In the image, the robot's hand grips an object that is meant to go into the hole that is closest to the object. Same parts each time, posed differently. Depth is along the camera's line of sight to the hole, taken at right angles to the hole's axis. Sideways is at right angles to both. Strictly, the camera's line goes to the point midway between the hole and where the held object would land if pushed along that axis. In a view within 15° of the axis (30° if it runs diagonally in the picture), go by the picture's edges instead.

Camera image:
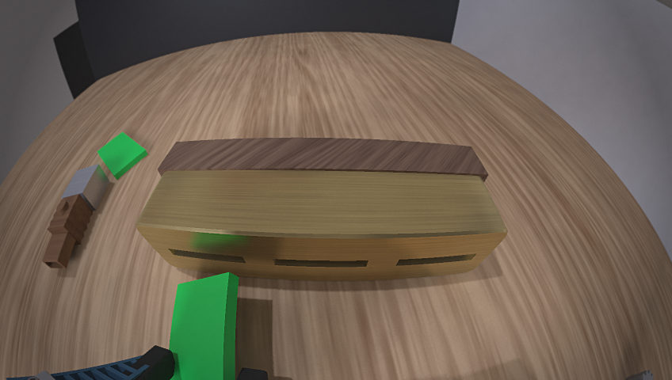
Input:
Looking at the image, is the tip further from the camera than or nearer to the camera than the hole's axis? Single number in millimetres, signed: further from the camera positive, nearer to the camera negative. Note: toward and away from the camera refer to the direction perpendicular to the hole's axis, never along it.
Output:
+6
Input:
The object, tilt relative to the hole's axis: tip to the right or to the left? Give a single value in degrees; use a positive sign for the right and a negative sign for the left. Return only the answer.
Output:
-5
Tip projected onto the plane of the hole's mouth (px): (209, 262)

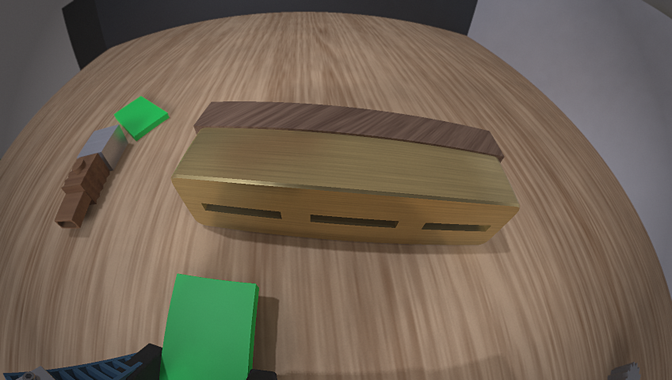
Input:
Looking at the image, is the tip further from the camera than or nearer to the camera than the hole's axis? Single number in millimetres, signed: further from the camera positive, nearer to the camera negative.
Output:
+11
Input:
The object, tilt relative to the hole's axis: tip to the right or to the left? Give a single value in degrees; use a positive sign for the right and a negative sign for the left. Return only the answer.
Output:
-3
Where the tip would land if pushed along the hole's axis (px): (232, 220)

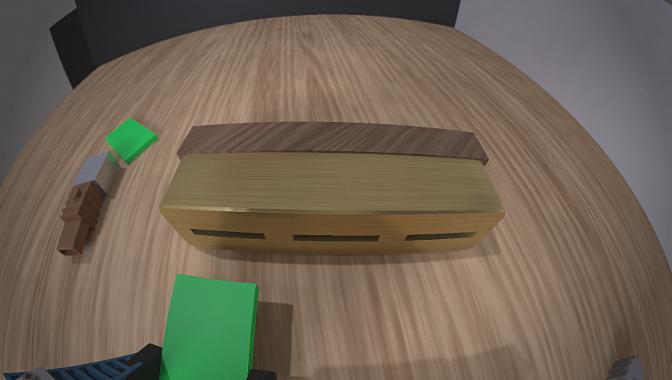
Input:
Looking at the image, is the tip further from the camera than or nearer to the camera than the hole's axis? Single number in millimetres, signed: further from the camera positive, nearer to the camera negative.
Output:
0
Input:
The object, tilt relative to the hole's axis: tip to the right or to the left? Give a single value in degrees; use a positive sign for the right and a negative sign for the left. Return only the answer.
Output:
0
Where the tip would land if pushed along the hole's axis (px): (226, 234)
